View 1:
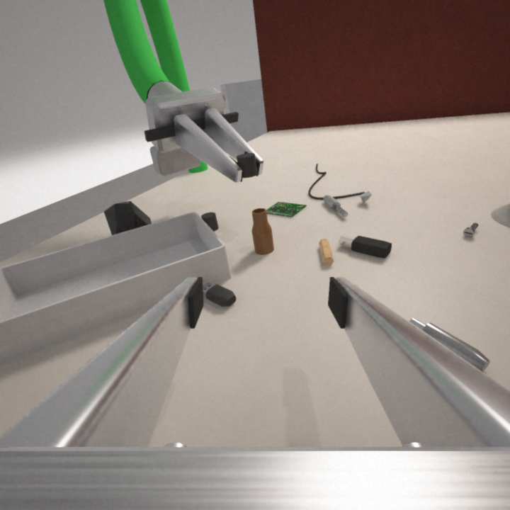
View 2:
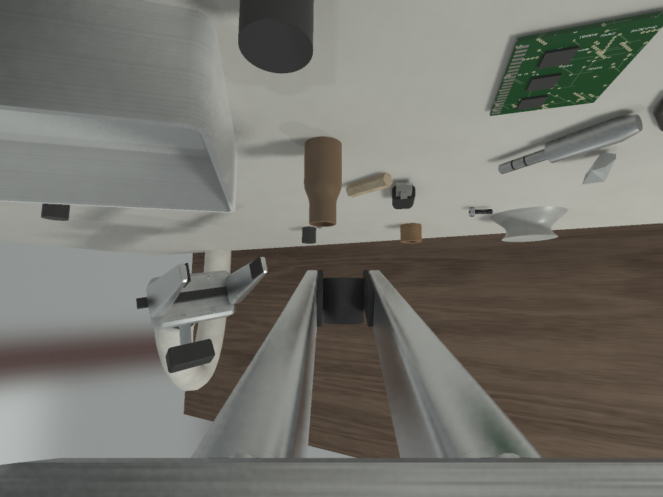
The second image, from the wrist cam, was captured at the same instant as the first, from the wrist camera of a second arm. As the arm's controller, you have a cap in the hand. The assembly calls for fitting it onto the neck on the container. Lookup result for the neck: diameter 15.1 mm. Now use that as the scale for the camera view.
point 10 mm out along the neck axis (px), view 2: [322, 242]
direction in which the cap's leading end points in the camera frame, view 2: [0.00, -0.99, 0.12]
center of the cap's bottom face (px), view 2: [343, 278]
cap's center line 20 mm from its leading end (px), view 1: [245, 155]
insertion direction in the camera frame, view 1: [0.14, 0.85, 0.51]
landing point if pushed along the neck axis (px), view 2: [343, 214]
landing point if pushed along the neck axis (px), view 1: [252, 202]
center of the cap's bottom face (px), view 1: [248, 175]
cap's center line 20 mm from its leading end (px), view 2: [343, 321]
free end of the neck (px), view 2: [322, 224]

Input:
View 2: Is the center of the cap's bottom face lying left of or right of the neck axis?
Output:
right
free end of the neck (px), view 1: [258, 210]

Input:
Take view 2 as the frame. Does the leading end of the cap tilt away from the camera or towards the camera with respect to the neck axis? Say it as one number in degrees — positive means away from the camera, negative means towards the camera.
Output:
0.0

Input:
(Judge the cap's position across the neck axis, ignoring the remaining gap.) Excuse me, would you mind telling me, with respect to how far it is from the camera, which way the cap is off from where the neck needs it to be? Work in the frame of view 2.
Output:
Too near the camera

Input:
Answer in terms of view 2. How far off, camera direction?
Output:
24 mm too close to the camera.
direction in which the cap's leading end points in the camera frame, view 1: [0.14, 0.85, 0.51]
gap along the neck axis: 30 mm
